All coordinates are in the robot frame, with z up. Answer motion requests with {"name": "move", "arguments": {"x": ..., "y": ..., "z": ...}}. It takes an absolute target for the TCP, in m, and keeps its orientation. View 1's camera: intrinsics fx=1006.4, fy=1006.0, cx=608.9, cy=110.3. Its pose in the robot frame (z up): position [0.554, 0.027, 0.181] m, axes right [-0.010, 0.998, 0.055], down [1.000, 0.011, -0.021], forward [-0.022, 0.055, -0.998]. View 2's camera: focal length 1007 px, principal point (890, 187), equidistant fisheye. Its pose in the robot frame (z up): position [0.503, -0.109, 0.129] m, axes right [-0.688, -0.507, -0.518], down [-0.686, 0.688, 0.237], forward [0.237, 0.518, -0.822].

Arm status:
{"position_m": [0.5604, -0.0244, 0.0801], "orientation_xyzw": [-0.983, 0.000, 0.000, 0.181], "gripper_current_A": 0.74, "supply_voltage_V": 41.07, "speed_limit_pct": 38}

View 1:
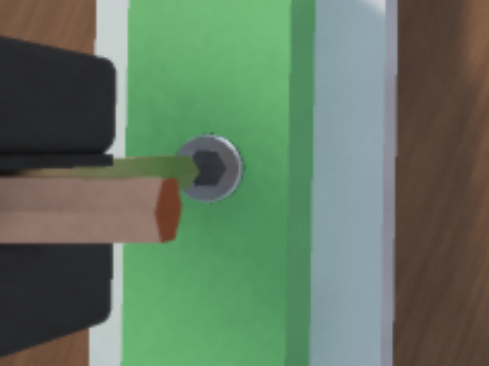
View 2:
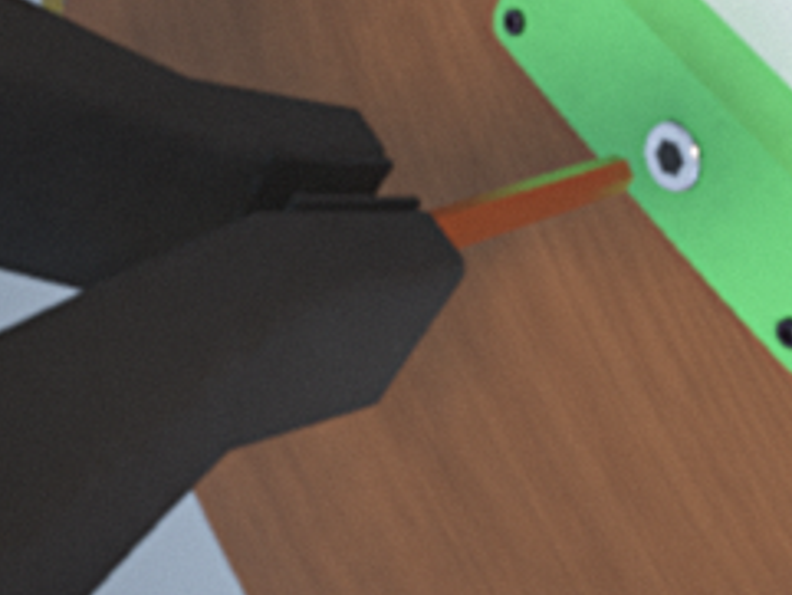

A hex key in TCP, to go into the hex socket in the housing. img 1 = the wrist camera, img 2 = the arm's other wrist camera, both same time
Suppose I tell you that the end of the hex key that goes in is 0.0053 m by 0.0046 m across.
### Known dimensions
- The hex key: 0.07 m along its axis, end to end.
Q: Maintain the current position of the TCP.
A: {"name": "move", "arguments": {"x": 0.5604, "y": -0.0244, "z": 0.0801}}

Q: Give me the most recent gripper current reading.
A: 0.74 A

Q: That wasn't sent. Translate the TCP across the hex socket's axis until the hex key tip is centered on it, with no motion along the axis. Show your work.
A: Now at [0.5604, -0.0244, 0.0801]
Move by [0.0000, 0.0002, 0.0000]
x: 0.5604 + 0.0000 = 0.5604
y: -0.0244 + 0.0002 = -0.0242
z: 0.0801 + 0.0000 = 0.0801
Answer: {"name": "move", "arguments": {"x": 0.5604, "y": -0.0242, "z": 0.0801}}
